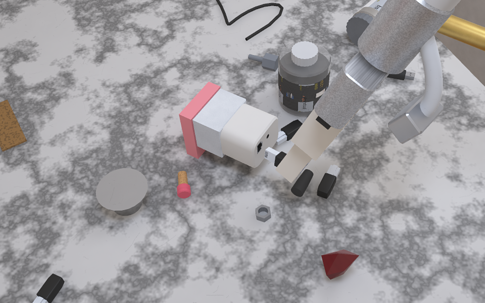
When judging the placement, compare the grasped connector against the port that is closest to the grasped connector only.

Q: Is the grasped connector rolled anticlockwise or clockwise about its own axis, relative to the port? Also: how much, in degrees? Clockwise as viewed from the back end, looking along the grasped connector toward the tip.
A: Hard to tell from this view: probably between 42.0 degrees clockwise and 2.0 degrees anticlockwise. A closer look or another angle would help.
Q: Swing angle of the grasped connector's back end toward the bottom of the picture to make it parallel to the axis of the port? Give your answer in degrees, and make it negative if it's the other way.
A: -3.3
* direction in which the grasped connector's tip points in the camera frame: [-0.79, -0.43, 0.43]
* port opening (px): (259, 147)
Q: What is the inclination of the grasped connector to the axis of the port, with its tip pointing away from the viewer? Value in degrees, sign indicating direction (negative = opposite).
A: 4.5
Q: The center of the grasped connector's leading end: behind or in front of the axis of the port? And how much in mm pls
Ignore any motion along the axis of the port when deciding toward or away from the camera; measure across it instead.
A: Hard to tell from this view: somewhere between 16.0 mm in front and 2.0 mm in front. I'd look again from closer, or from another side.
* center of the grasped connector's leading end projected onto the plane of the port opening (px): (257, 148)
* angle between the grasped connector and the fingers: 68.2 degrees
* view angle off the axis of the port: 69.7 degrees
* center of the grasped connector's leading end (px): (266, 152)
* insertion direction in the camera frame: [-0.85, -0.39, 0.36]
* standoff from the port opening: 11.5 mm
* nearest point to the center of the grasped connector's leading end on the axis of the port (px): (268, 151)
